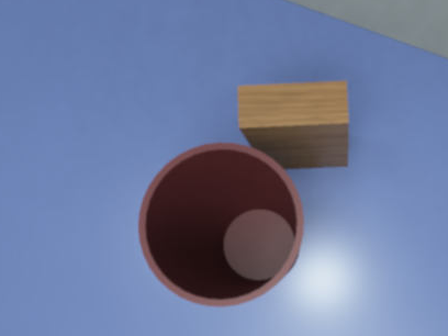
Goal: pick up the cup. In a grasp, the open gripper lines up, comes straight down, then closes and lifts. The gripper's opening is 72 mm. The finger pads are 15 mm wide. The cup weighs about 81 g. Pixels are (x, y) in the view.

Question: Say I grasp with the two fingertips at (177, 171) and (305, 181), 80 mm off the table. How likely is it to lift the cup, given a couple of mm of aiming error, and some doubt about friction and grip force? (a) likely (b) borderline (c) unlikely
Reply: b
